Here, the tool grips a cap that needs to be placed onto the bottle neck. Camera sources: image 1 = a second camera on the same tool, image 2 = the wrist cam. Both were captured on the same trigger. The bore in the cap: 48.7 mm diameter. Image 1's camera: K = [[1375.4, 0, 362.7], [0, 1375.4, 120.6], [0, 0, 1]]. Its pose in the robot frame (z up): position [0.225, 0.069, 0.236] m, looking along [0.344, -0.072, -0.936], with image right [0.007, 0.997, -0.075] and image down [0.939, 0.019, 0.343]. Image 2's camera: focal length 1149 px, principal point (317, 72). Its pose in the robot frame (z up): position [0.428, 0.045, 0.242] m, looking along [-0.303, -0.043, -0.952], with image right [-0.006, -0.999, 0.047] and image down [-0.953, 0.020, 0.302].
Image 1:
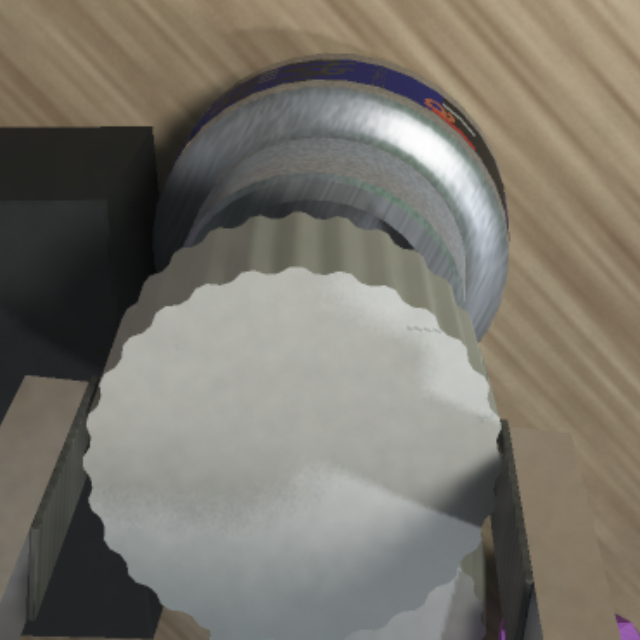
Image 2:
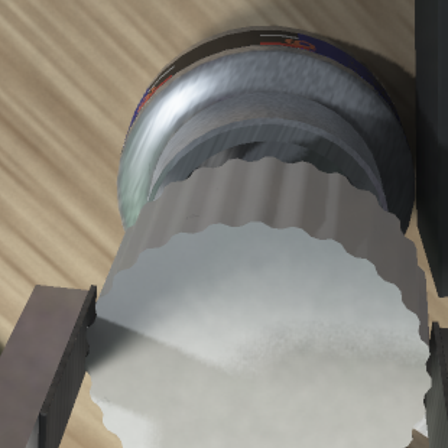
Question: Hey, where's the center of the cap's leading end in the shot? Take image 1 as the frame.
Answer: (297, 390)

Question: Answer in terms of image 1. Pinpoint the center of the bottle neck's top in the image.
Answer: (316, 311)

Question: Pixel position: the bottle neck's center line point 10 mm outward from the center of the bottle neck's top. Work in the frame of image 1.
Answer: (309, 342)

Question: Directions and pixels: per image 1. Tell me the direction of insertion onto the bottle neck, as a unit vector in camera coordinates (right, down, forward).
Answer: [0.07, -0.34, 0.94]

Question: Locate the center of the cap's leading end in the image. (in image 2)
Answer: (269, 297)

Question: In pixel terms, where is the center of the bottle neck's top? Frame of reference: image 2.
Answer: (267, 235)

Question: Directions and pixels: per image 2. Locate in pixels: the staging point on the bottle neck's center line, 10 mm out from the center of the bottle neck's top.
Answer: (267, 259)

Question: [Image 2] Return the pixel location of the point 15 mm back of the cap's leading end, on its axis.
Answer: (260, 350)

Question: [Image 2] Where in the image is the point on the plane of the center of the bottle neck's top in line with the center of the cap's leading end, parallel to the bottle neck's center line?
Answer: (268, 235)

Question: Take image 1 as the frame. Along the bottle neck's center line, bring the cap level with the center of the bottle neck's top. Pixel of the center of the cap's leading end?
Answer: (315, 311)

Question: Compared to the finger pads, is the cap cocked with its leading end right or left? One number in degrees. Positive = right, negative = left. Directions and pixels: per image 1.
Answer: -2

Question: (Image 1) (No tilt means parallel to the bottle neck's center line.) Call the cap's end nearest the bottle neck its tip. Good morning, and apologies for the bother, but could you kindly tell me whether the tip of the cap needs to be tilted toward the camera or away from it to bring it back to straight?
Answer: Toward

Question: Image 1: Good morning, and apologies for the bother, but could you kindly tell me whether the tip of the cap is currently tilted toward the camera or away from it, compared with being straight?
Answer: Away

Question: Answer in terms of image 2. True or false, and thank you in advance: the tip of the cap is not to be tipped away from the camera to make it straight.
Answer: False

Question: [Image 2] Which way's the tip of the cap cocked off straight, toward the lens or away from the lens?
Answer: Toward
